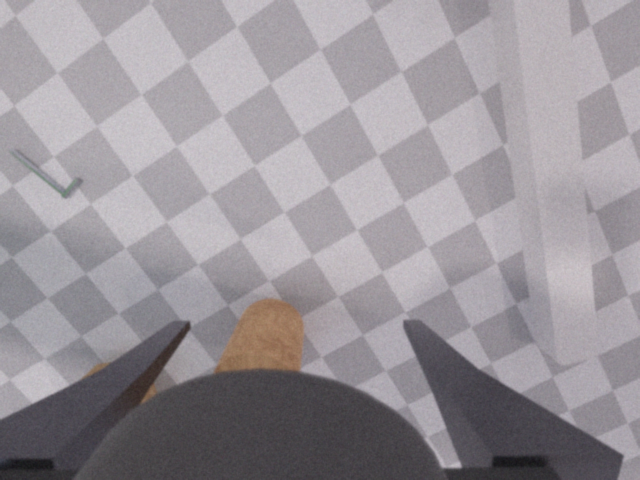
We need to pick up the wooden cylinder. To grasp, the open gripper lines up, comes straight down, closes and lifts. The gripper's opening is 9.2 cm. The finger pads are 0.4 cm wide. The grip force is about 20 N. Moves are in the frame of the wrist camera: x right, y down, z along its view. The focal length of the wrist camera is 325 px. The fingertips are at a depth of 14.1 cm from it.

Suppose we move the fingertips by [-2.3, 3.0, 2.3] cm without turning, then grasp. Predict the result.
It's held firmly, and lifts cleanly.

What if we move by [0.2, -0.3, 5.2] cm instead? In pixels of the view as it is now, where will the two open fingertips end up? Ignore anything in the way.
[229, 297] and [384, 296]

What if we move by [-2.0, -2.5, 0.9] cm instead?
[155, 265] and [355, 264]

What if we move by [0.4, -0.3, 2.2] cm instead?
[215, 306] and [399, 305]

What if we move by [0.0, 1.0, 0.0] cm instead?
[190, 347] and [403, 346]
